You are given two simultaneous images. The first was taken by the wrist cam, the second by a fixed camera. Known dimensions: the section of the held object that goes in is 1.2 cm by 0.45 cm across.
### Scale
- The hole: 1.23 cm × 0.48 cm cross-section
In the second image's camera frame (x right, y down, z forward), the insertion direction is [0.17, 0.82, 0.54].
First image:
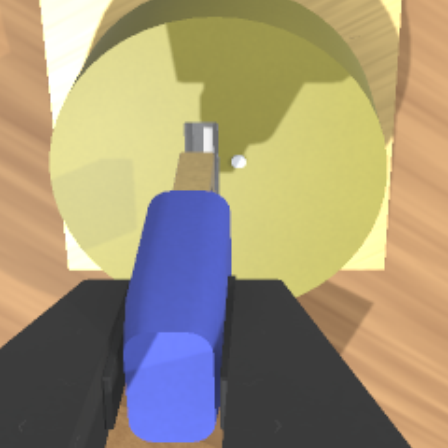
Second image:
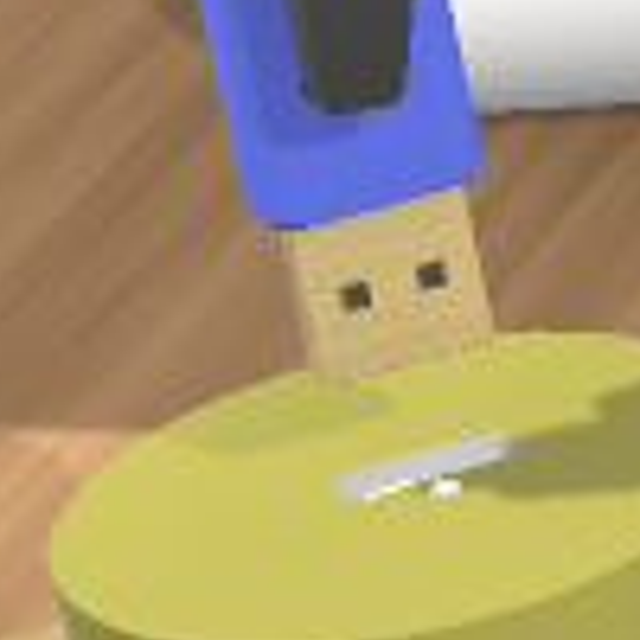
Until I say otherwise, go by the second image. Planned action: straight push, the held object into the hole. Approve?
Yes. It's lined up and straight, so slide it straight in.
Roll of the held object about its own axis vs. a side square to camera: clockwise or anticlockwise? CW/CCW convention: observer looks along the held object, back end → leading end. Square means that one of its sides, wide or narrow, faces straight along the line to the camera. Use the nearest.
Anticlockwise
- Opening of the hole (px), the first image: (202, 160)
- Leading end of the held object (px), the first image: (198, 191)
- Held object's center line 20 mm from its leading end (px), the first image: (184, 286)
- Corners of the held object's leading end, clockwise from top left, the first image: (179, 151), (214, 151), (216, 229), (183, 229)
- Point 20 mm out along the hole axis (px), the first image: (190, 243)
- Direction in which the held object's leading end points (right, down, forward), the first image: [0.00, -0.37, 0.93]
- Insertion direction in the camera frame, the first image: [0.00, -0.37, 0.93]
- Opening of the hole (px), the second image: (428, 463)
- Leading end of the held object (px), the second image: (403, 353)
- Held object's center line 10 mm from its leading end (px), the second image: (372, 214)
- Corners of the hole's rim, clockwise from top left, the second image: (333, 476), (506, 426), (524, 451), (349, 501)
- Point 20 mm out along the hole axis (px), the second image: (366, 186)
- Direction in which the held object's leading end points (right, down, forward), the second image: [0.17, 0.82, 0.54]
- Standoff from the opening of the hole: 0.0081 m
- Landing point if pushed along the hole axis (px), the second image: (428, 464)
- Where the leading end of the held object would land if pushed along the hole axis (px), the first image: (202, 161)
